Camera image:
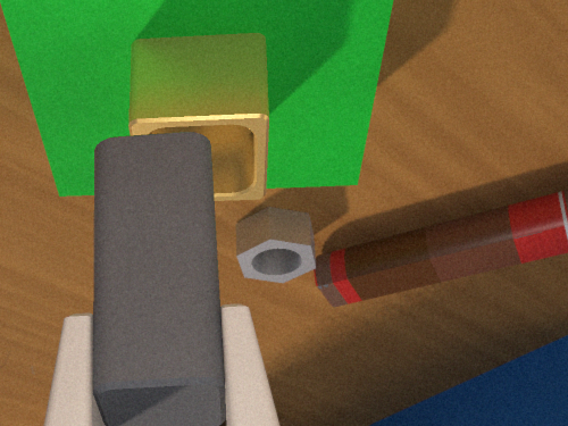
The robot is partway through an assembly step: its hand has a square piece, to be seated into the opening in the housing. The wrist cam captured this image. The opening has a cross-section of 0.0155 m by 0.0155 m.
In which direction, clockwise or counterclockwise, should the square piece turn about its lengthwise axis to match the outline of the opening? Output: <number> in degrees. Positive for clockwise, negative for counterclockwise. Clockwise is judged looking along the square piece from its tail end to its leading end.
0
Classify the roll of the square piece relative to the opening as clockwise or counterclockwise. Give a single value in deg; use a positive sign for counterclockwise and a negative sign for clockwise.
0
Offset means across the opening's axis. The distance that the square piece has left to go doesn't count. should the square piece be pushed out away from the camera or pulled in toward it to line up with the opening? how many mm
pushed out away from the camera, 14 mm
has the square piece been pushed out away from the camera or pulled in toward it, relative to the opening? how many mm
pulled in toward the camera, 14 mm
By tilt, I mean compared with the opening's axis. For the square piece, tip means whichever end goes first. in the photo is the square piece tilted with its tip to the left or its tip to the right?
left
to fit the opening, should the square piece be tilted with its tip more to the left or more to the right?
right
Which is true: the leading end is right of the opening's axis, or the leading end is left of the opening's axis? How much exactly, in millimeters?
Left, 6 mm
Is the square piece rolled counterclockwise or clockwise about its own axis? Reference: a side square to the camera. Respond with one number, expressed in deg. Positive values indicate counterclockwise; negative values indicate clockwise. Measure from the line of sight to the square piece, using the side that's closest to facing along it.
4
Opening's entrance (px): (200, 163)
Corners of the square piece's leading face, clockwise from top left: (96, 138), (205, 130), (208, 196), (110, 203)
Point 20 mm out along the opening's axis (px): (201, 283)
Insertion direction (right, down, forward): [0.01, -0.92, 0.39]
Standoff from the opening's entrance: 12 mm
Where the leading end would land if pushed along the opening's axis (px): (156, 95)
